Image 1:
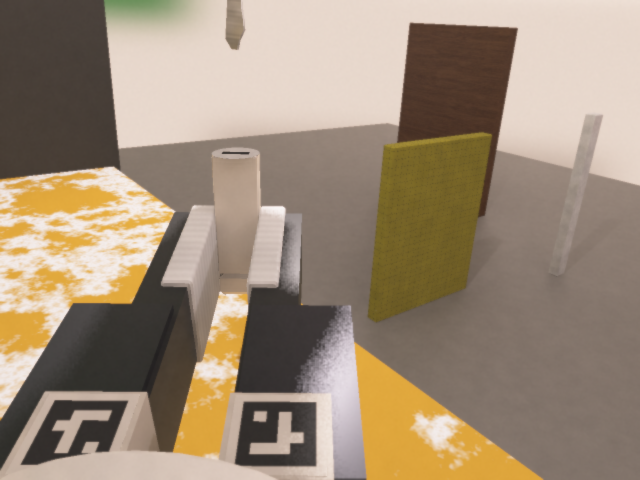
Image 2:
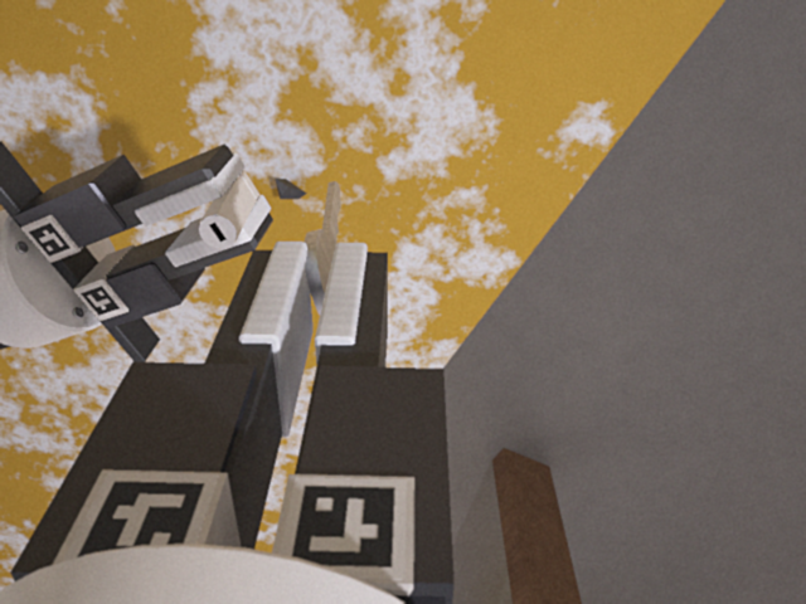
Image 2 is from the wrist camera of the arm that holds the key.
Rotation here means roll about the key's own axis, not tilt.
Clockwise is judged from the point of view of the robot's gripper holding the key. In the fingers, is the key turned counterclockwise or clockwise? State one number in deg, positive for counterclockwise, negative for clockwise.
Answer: +14

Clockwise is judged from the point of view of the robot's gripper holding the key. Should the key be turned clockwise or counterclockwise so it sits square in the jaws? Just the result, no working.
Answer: clockwise

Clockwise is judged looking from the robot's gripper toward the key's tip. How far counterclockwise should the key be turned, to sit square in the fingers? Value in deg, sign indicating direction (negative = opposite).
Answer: -14

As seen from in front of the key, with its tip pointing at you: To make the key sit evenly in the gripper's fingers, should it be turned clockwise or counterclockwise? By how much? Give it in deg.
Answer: counterclockwise, 14 degrees
